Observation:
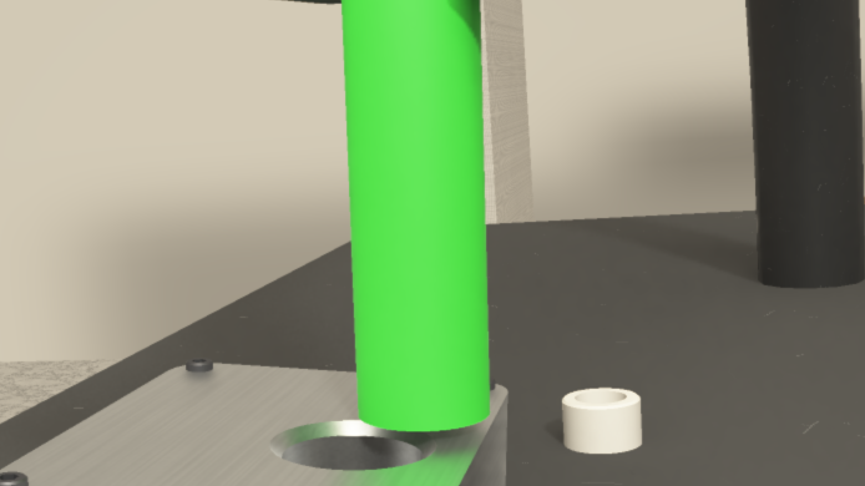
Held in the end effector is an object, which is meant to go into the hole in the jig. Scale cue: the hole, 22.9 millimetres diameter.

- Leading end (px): x=423, y=413
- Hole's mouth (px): x=352, y=443
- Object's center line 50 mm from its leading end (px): x=414, y=114
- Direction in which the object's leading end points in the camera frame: [0.04, 0.99, 0.16]
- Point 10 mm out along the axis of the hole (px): x=353, y=383
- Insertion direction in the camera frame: [0.00, 0.98, 0.18]
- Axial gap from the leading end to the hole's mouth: 2.1 mm
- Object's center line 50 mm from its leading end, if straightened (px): x=427, y=114
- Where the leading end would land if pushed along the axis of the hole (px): x=423, y=425
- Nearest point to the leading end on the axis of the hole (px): x=352, y=431
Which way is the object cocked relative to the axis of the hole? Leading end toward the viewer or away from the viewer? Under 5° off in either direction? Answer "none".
none
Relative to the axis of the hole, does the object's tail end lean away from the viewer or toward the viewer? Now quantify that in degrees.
Away, 1°
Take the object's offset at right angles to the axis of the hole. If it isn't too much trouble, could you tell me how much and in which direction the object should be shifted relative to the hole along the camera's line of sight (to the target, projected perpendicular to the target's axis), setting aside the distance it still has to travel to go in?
11.0 mm toward the camera
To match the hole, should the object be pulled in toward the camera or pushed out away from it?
Pulled in
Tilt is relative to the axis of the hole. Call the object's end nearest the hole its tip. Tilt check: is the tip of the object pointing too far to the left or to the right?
right
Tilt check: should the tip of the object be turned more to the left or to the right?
left
